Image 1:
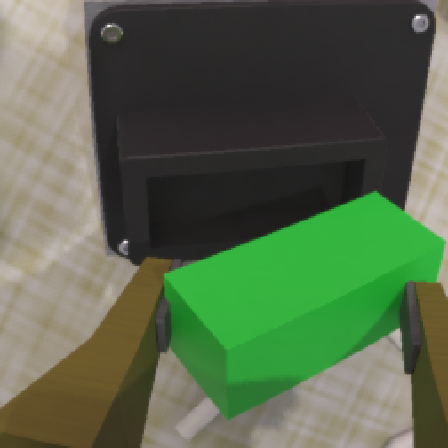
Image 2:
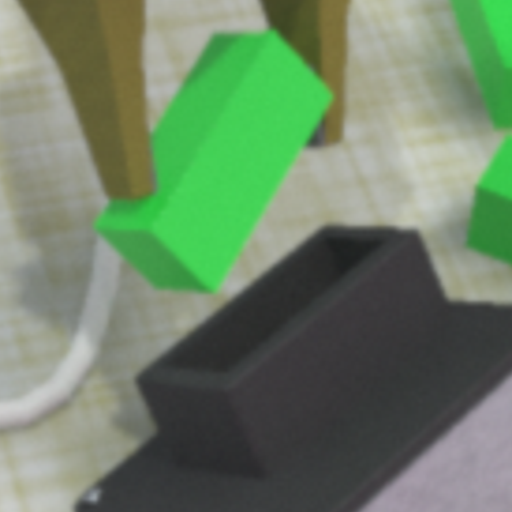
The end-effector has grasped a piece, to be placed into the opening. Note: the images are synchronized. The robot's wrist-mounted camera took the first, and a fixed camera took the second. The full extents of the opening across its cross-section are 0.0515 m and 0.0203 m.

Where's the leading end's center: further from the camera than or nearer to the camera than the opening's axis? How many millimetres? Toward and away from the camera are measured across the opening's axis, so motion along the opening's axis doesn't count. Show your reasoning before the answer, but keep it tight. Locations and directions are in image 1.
Image 1: leading end at [277, 267], opening at [258, 205]
Image 2: leading end at [245, 192], opening at [277, 302]
Let g be the gap along the axis, d the offset away from image 1's camera, and s the offset to the right in image 1
s ≈ -0.8 mm
In image 1 it looks 13.2 mm out along the axis: 0.62 g + 0.78 d = 13.2
In image 2 it looks 23.2 mm out along the axis: 0.93 g + 0.23 d - 0.3 s = 23.2
Solving: g = 25.5 mm, d = -3.4 mm
Answer: nearer, 3.4 mm
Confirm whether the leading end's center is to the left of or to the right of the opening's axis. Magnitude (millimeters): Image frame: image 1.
left, 0.8 mm
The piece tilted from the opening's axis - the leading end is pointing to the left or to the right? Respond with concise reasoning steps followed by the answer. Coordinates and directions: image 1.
Leading end at [277, 267]
20 mm back along its center line: [340, 326]
If it were straight, that would be at [304, 338]
The difference has a component of 39.0 px to the right
At about 5.51 px/mm, that's 39.0 / 5.51 = 7.1 mm
Its tail end leans asin(7.1 / 20) = 21° that way, so its leading end points to the left
Answer: left
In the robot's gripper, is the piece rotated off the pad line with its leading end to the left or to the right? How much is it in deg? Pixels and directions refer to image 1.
left, 40 deg
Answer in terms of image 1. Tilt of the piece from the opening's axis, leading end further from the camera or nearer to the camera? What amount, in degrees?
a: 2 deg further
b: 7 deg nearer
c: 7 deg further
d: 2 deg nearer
b
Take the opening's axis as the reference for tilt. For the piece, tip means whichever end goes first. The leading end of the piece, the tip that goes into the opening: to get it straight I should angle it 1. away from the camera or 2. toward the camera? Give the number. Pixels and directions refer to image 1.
1
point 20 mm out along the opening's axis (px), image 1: [278, 259]
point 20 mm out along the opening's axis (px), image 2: [240, 220]
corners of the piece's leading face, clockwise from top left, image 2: [272, 96], [333, 95], [215, 294], [156, 289]
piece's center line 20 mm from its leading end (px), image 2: [185, 131]
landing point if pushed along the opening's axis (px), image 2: [292, 298]
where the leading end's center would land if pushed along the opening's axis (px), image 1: [250, 195]
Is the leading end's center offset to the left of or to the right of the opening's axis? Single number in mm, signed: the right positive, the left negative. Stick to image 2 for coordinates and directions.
+3.2
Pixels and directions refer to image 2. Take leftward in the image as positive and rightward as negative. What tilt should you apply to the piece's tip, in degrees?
18°
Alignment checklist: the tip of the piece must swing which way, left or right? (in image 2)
left
